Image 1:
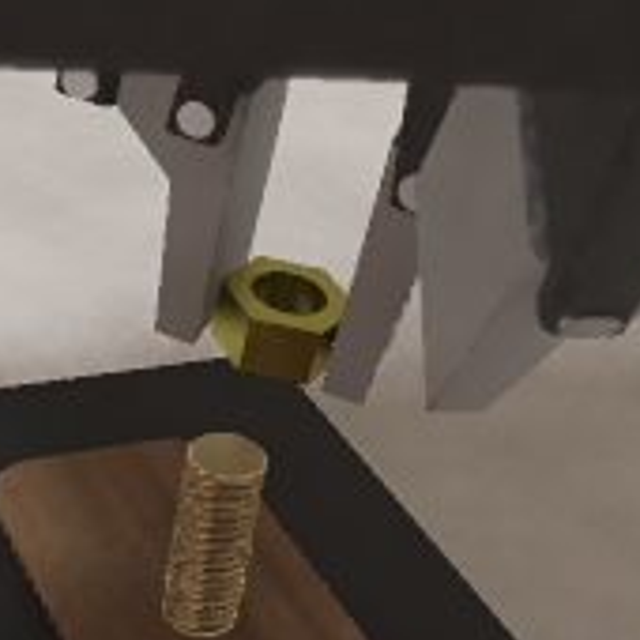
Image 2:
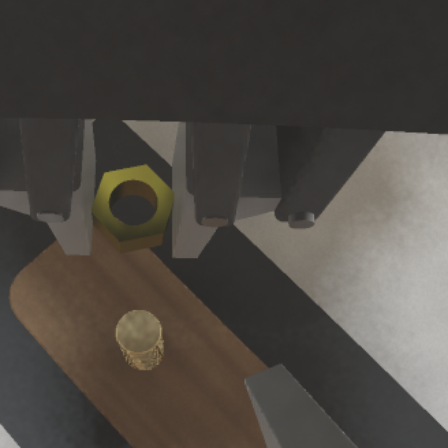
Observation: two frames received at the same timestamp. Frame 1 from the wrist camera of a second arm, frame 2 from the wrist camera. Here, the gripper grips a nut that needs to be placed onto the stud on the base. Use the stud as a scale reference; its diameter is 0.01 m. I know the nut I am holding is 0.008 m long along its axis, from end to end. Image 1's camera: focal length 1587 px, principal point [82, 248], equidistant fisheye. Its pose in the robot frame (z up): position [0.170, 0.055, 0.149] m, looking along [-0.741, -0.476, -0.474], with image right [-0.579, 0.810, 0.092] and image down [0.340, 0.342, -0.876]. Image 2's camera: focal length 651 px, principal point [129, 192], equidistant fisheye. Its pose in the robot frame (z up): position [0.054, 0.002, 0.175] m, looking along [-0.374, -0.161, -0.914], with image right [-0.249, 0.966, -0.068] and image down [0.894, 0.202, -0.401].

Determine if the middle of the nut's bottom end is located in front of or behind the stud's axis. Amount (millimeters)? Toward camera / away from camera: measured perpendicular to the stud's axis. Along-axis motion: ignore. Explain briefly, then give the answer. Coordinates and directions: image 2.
Image 2: leading end at [133, 216], stud at [138, 331]
Image 1: leading end at [275, 345], stud at [227, 454]
Let g be the gap along the axis, d the offset away from image 2's camera, and s the offset to the right in image 2
s ≈ 3.9 mm
In image 2 it looks 24.9 mm out along the axis: 0.21 g + 0.98 d - 0.07 s = 24.9
In image 1 it looks 15.3 mm out along the axis: 0.82 g + 0.57 d = 15.3
Solving: g = 0.9 mm, d = 25.5 mm
Answer: behind, 25.5 mm
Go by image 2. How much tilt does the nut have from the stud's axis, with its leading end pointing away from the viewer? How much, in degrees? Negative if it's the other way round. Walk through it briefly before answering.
If it were straight, the nut would be seen about 22° from end-on
It's seen about 20° from end-on
Its upper end leans 22 - 20 = 2° toward the viewer, so its leading end points away from the viewer
Answer: 2
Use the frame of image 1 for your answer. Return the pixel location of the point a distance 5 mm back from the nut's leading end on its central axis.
[283, 315]
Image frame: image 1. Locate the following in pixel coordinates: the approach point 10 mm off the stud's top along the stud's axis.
[239, 385]
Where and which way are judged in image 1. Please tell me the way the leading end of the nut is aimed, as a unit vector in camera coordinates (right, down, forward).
[-0.15, 0.85, 0.51]
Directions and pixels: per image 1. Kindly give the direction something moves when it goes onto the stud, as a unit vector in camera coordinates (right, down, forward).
[-0.09, 0.88, 0.47]
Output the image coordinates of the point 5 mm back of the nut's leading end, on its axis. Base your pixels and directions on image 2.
[133, 208]
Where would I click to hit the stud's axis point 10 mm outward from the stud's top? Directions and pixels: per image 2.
[135, 321]
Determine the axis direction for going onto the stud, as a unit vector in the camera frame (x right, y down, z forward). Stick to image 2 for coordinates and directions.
[0.07, 0.40, 0.91]
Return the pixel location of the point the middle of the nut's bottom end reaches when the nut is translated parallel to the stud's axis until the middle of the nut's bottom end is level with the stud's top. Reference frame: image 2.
[133, 217]
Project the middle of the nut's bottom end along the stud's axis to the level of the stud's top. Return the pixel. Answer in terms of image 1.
[274, 350]
